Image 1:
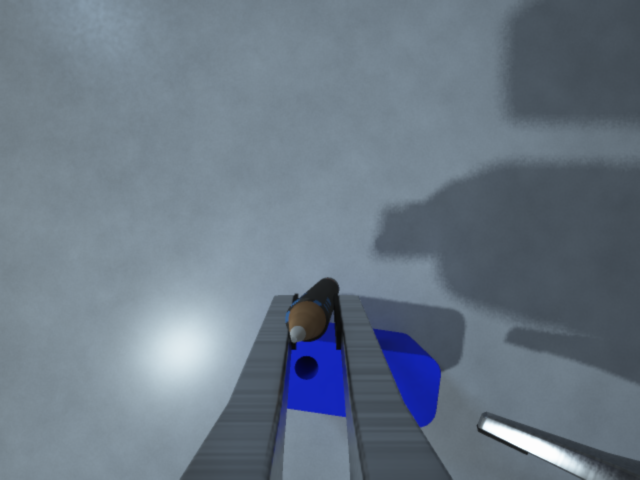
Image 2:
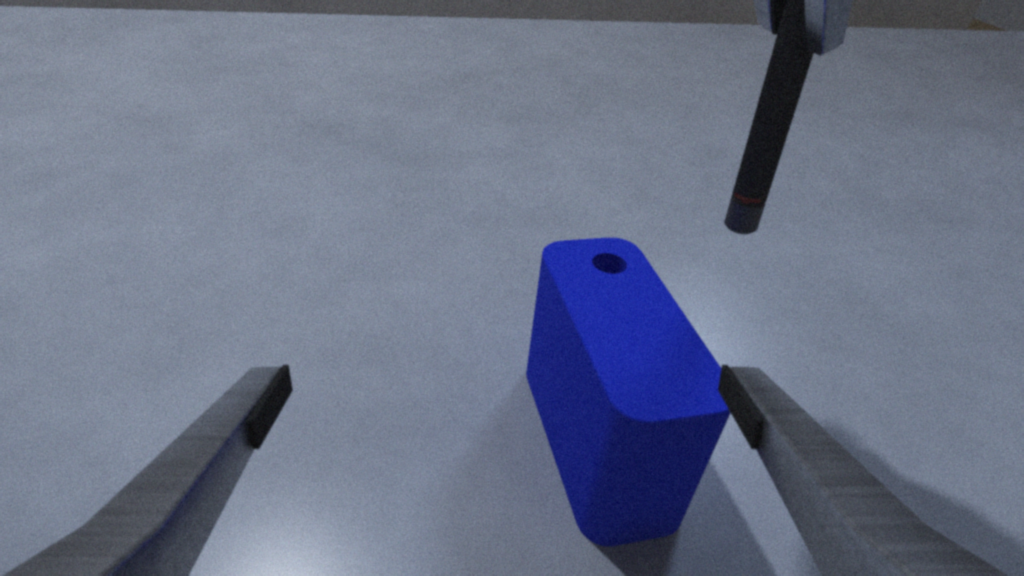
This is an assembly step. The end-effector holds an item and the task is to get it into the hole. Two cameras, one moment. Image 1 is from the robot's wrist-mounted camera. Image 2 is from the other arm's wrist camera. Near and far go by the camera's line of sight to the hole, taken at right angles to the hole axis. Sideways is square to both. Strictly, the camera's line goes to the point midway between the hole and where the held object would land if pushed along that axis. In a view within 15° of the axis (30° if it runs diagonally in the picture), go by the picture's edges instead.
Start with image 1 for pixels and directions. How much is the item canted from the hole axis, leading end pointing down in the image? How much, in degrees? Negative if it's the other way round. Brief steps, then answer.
Leading end at (327, 288)
50 mm back along its center line: (317, 304)
If it were straight, that would be at (330, 305)
The difference has a component of 0.1 px up in the image
At about 3.9 px/mm, that's 0.1 / 3.9 = 0.0 mm
Its rear end leans asin(0.0 / 50) = 0° that way
Final answer: 0
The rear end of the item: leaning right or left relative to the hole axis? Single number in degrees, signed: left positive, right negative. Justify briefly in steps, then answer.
Leading end at (327, 288)
50 mm back along its center line: (317, 304)
If it were straight, that would be at (330, 305)
The difference has a component of 12.9 px left
At about 3.88 px/mm, that's 12.9 / 3.88 = 3.3 mm
Its rear end leans asin(3.3 / 50) = 4° that way, so its leading end points right
Final answer: +4
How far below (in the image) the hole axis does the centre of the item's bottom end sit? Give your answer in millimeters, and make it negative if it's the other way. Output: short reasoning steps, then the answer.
Leading end at (327, 288), hole at (306, 367)
Gap along the axis ≈ 11.4 mm
Pushed straight in, it lands at (327, 286)
Its miss has a component of 81.6 px up in the image
Scale that way ≈ 2.48 px/mm
Offset = 81.6 / 2.48 = 32.9 mm
Final answer: -32.9
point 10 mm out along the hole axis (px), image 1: (305, 375)
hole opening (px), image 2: (609, 263)
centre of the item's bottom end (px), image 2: (739, 228)
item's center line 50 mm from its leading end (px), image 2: (798, 31)
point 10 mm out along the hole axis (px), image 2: (616, 232)
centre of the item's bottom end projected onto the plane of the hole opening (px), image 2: (727, 262)
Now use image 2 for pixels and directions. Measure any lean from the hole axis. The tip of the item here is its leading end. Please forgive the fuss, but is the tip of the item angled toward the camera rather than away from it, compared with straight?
Yes
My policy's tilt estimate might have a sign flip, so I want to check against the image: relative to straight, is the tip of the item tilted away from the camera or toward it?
The tip is tilted toward the camera.
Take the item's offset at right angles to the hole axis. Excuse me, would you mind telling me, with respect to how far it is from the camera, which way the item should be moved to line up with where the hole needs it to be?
Nearer the camera
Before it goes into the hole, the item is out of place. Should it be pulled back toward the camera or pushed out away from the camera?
Pulled back
